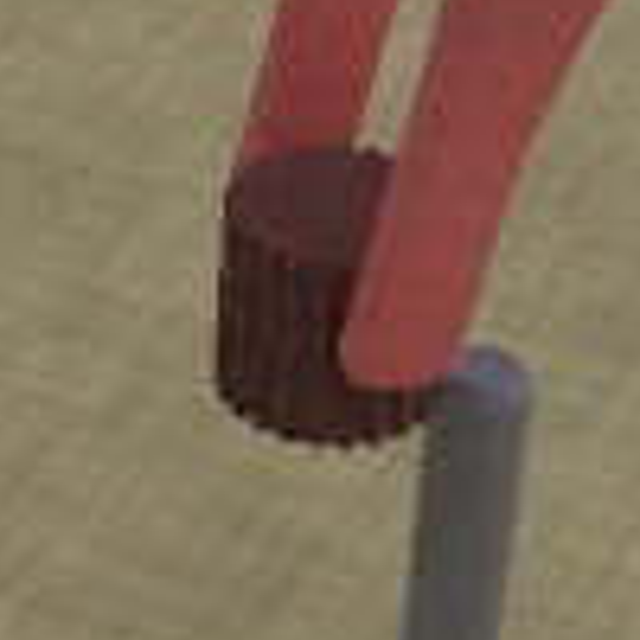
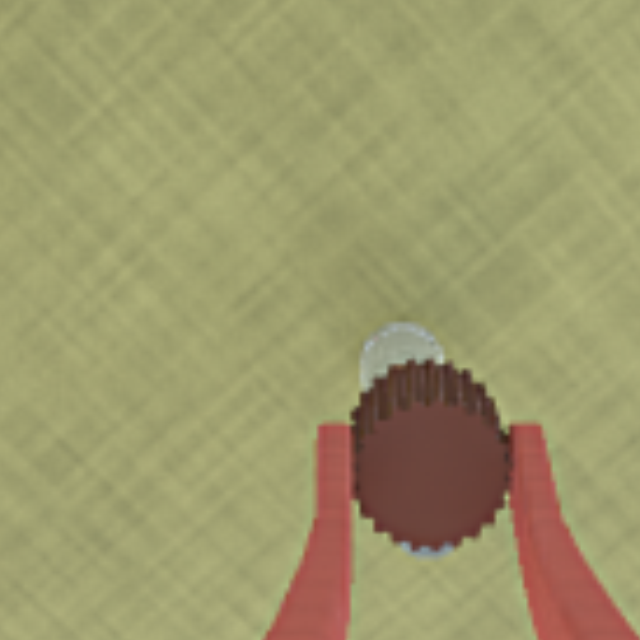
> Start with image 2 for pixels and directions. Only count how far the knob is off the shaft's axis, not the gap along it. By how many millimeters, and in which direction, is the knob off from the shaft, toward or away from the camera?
13.2 mm toward the camera

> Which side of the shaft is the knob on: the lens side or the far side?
the lens side
